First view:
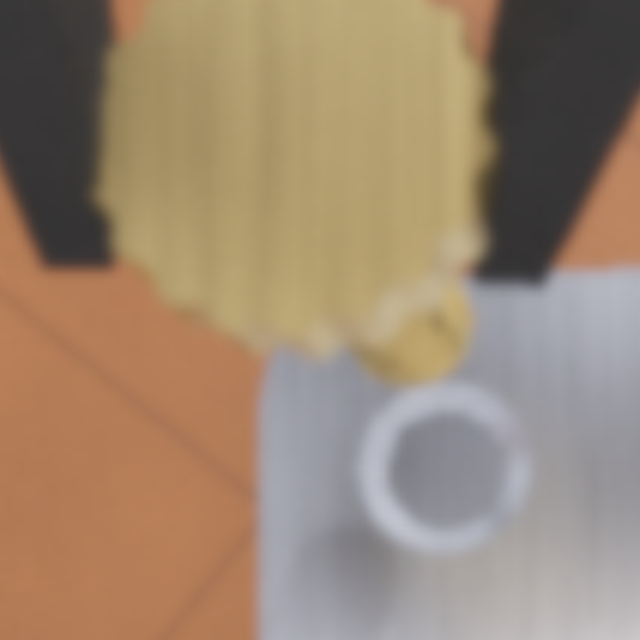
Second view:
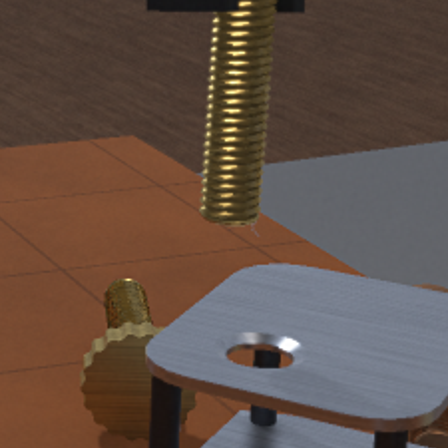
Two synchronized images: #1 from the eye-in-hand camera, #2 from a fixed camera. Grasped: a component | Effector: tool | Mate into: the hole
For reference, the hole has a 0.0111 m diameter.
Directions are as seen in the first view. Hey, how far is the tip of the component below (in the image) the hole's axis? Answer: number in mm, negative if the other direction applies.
-6.7
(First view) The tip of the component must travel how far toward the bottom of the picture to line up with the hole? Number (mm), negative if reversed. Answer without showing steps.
6.7
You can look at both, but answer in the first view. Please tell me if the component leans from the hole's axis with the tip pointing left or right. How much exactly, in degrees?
Right, 1 deg
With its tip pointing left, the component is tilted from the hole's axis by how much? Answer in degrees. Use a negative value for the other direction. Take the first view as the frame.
-1
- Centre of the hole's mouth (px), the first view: [445, 466]
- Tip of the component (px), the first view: [412, 329]
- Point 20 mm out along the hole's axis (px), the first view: [417, 418]
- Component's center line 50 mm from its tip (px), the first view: [289, 138]
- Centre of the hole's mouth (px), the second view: [260, 350]
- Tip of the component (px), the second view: [229, 216]
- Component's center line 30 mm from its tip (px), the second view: [242, 40]
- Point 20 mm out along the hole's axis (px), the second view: [267, 237]
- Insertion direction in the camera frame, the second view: [0.01, 0.96, 0.28]
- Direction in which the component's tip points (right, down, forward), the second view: [0.00, 0.95, 0.31]
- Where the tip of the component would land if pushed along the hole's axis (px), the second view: [222, 341]
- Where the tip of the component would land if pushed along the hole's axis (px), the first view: [444, 392]
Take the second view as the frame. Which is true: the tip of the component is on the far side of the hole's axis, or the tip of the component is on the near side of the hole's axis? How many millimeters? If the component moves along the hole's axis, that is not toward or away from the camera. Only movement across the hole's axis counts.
Far side, 2.2 mm
